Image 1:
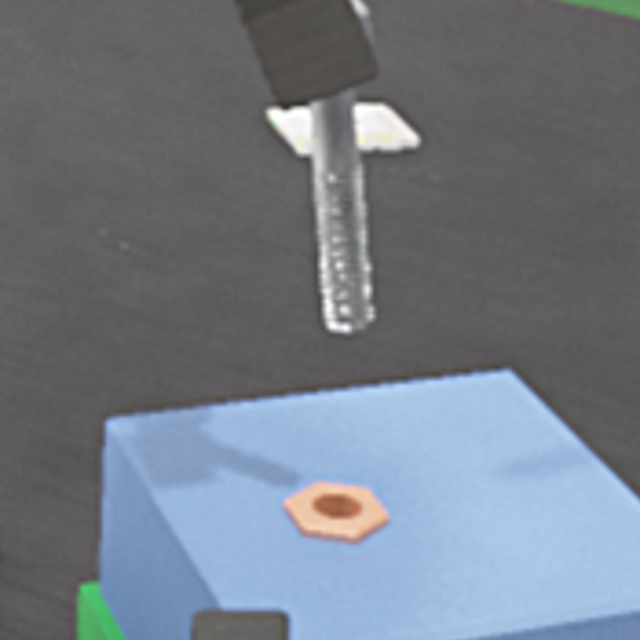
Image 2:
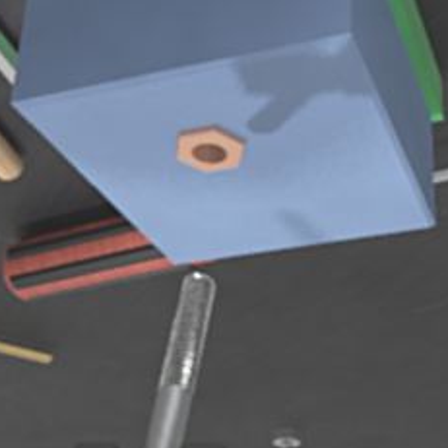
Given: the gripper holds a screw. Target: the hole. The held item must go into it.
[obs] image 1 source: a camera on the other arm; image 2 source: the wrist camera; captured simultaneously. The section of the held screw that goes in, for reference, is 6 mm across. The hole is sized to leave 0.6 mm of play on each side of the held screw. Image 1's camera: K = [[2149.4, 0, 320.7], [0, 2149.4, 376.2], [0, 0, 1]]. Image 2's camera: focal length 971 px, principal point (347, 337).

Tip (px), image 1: (349, 320)
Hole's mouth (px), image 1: (337, 506)
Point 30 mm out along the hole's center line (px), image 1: (356, 311)
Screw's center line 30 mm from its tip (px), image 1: (333, 118)
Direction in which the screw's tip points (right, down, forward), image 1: [0.07, 0.83, 0.56]
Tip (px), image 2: (200, 282)
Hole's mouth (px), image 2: (209, 153)
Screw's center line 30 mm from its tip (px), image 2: (167, 426)
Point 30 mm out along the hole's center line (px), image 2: (200, 290)
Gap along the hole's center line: 0.0287 m
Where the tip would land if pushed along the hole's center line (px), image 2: (208, 151)
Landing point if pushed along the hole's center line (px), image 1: (331, 506)
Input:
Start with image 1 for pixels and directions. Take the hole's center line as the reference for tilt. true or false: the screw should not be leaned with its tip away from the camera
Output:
true
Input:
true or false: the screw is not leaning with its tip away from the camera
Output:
false
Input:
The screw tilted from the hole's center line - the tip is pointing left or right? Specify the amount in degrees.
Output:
Right, 8°
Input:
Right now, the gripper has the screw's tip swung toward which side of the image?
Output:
Right
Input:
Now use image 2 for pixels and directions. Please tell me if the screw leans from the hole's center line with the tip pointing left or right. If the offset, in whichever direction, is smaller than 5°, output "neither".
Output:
Right
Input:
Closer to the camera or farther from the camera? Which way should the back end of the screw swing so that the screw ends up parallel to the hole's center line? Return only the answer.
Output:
Farther
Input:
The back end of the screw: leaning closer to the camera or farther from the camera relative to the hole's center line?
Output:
Closer
